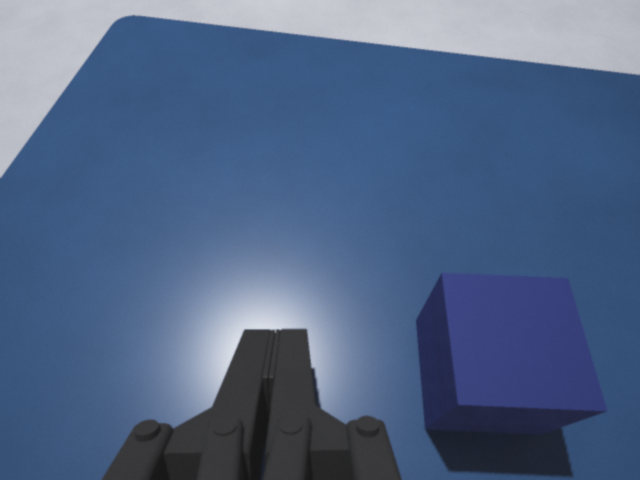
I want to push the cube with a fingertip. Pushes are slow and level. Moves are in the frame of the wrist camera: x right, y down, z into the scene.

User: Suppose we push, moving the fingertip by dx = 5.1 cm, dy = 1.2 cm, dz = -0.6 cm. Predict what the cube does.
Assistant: It slides, and turns counterclockwise by about 25° (seen from above).

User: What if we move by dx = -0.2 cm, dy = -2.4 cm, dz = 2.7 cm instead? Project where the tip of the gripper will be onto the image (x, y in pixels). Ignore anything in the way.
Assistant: (278, 274)
